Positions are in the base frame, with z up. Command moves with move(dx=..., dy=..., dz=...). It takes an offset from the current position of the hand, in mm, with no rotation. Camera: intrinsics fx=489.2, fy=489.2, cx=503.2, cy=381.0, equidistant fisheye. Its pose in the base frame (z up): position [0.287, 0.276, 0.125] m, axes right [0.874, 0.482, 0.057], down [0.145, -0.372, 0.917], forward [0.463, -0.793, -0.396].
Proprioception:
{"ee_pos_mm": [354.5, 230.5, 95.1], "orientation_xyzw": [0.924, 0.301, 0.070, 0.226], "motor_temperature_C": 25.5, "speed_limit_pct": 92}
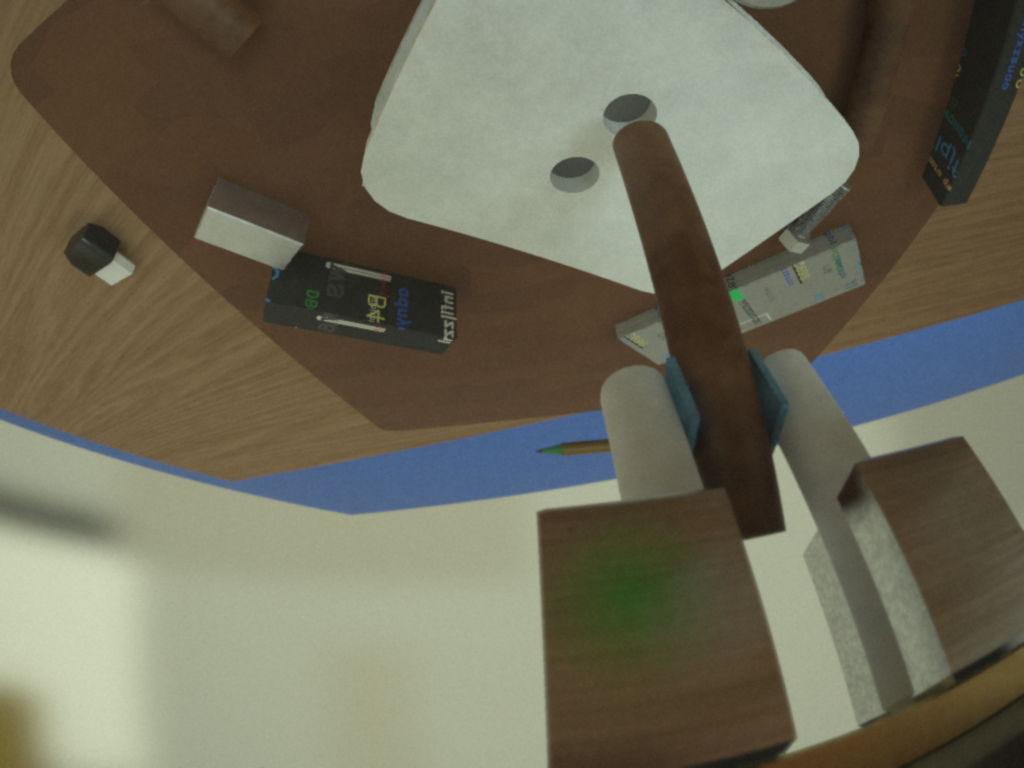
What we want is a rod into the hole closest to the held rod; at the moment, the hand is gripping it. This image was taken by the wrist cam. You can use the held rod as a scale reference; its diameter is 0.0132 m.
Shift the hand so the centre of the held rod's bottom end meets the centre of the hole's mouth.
move(dx=0.1, dy=-0.1, dz=-10.7)
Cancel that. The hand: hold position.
move(dx=0.0, dy=0.0, dz=0.0)
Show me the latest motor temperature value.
25.5 C
